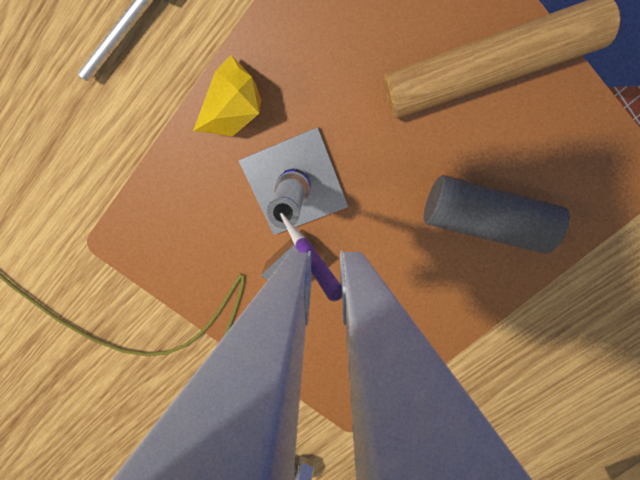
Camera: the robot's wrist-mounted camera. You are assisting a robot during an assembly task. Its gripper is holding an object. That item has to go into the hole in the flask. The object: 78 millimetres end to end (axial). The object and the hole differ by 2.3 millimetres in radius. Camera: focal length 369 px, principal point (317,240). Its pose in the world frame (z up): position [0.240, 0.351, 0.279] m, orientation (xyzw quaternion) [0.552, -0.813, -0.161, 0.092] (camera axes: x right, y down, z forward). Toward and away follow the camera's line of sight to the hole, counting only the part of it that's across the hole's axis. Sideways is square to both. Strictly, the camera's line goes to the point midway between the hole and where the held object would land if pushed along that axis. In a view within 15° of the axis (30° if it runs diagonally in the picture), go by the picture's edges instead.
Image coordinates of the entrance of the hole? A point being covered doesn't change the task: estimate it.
(283,212)

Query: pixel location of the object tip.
(281,214)

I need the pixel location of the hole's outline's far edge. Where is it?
(279,221)

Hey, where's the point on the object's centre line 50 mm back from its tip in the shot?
(310,256)

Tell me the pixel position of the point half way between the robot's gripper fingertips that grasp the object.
(325,267)

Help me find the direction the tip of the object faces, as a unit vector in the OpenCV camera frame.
[-0.29, -0.36, 0.89]

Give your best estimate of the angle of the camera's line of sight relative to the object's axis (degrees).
21.1°

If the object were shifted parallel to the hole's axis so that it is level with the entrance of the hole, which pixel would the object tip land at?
(281,213)

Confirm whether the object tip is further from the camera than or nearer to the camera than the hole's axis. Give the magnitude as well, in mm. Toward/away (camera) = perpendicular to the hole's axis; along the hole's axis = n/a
further, 0.3 mm

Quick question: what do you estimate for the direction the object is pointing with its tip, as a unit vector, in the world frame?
[0.13, 0.29, -0.95]

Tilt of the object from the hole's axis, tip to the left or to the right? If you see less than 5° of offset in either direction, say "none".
left

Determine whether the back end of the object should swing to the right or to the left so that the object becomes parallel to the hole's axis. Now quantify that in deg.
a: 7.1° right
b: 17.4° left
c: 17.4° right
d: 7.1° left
b

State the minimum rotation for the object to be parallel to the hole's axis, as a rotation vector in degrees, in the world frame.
[-17, 8, 0]

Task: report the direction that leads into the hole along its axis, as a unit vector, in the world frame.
[0.00, 0.00, -1.00]
